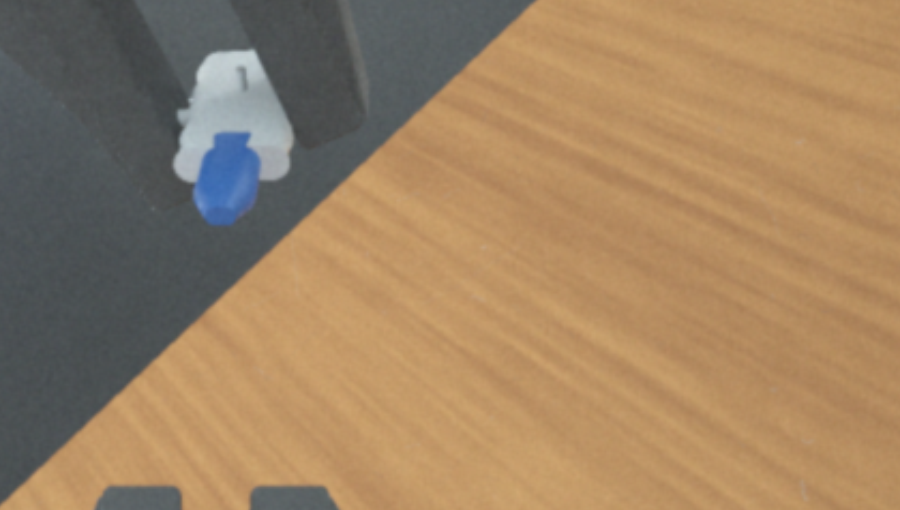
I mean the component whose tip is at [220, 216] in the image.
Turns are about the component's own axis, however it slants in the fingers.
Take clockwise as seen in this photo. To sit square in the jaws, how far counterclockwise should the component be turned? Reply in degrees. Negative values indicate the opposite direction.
22.0

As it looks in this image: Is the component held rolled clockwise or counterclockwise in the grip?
Clockwise

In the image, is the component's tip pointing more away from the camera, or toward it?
Toward
